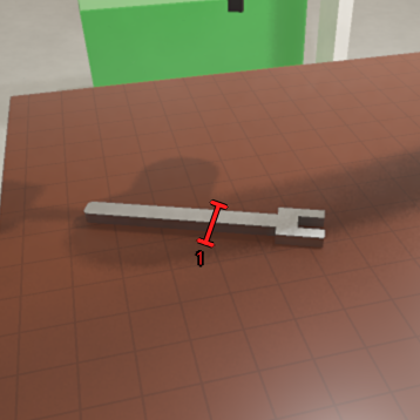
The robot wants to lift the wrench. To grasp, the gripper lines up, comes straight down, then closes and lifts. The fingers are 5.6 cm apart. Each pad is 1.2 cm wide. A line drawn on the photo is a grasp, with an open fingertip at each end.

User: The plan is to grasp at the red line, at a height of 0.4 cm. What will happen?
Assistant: It's held firmly, and lifts cleanly.
